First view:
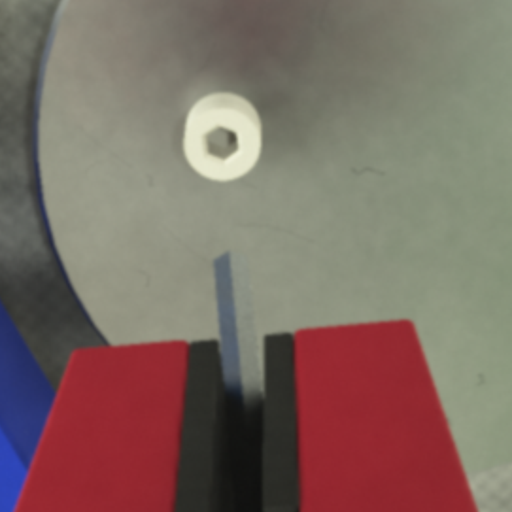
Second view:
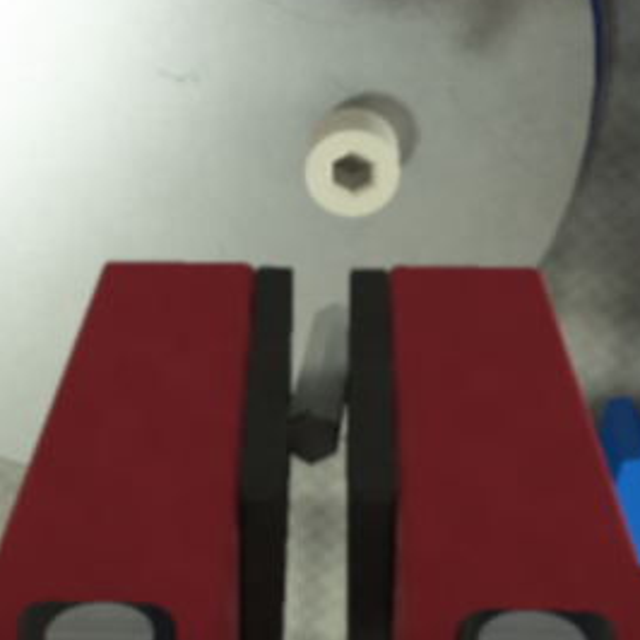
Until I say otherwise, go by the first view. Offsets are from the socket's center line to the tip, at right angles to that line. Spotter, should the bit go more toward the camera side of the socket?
Yes
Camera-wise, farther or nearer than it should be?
Farther
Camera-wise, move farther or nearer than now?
Nearer
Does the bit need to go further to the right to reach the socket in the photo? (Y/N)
N
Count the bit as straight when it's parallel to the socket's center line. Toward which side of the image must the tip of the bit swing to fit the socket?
Right
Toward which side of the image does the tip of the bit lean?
Left
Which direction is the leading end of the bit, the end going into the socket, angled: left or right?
left
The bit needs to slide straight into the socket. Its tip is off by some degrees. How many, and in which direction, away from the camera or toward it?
16 degrees, toward the camera.
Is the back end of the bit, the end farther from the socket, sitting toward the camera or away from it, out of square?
Away from it
